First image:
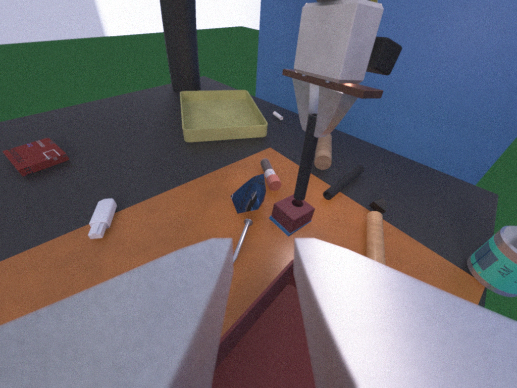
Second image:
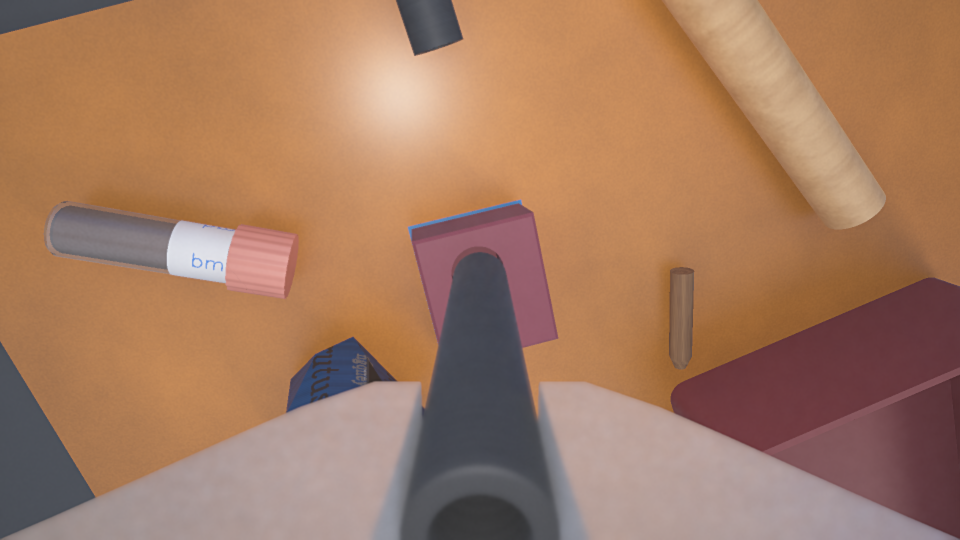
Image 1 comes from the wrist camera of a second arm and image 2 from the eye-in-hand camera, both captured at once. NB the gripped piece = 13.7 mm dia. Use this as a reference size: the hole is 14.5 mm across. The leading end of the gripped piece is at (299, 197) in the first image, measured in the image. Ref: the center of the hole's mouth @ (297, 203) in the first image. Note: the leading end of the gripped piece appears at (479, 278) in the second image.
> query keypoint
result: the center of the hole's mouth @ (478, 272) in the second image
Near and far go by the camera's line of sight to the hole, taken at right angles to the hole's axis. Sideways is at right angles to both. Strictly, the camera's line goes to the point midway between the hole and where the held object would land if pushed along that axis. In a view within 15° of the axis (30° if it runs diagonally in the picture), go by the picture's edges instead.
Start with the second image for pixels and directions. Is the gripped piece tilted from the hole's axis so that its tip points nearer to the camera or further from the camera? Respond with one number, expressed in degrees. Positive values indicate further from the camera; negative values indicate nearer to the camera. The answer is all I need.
+4.2
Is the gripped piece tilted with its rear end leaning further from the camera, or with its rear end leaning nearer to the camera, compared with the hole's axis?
nearer
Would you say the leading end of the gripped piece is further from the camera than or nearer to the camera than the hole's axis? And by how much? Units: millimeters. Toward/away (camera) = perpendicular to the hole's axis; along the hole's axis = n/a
nearer, 0.7 mm
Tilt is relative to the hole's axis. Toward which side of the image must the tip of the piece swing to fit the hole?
Left
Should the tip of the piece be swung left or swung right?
It should be swung left.
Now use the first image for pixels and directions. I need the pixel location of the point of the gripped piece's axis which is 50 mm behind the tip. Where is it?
(307, 158)
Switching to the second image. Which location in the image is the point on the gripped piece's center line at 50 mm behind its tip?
(479, 346)
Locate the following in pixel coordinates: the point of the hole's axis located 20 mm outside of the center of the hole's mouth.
(488, 292)
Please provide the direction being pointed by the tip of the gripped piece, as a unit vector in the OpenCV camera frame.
[0.00, -0.21, 0.98]
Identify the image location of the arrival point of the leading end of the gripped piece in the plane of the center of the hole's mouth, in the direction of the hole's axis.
(476, 270)
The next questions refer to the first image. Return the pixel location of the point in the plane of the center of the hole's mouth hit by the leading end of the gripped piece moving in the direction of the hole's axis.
(297, 202)
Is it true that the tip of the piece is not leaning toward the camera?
No
